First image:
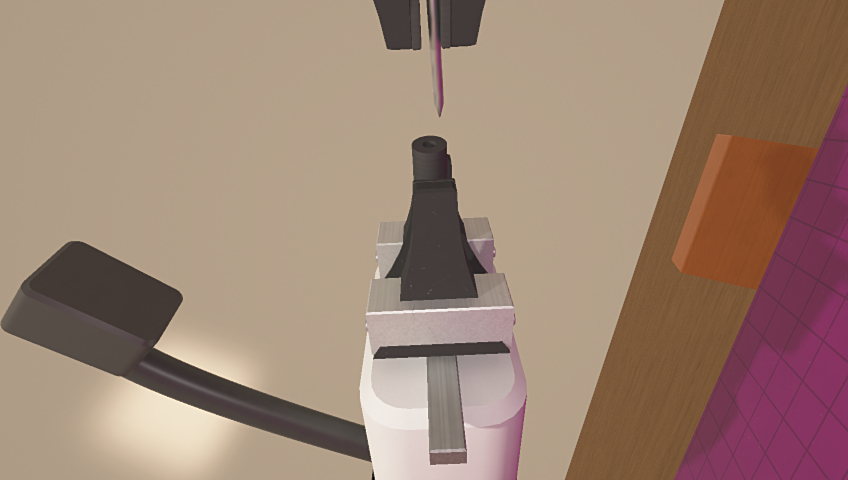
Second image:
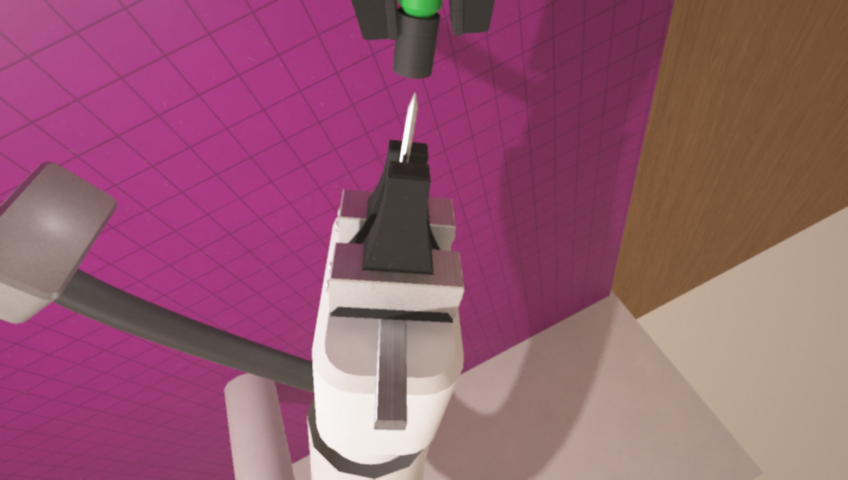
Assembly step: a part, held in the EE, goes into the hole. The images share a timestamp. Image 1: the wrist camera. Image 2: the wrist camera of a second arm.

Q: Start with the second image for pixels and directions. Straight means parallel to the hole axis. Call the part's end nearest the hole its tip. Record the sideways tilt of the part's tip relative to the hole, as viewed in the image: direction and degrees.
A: Right, 2°
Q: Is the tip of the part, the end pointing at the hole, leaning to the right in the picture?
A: Yes
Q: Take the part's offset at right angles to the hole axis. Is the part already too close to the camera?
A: No
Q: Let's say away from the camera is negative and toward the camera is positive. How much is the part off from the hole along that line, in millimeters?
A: -3 mm
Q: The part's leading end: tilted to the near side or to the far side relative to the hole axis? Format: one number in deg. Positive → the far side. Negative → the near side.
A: 3
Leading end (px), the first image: [439, 116]
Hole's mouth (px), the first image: [429, 144]
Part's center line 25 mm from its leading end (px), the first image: [433, 18]
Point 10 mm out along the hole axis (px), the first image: [428, 110]
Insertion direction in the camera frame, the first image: [0.04, 0.74, 0.67]
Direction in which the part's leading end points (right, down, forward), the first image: [0.08, 0.71, 0.70]
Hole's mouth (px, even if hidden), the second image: [412, 70]
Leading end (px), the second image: [415, 92]
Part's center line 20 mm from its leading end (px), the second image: [404, 156]
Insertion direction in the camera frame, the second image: [0.13, -0.72, -0.69]
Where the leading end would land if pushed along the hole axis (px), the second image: [418, 65]
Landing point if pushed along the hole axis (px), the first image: [440, 140]
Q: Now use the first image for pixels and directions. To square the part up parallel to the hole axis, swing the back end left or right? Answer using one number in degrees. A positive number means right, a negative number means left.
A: 2
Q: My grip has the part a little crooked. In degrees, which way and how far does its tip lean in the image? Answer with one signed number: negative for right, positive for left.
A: -2°
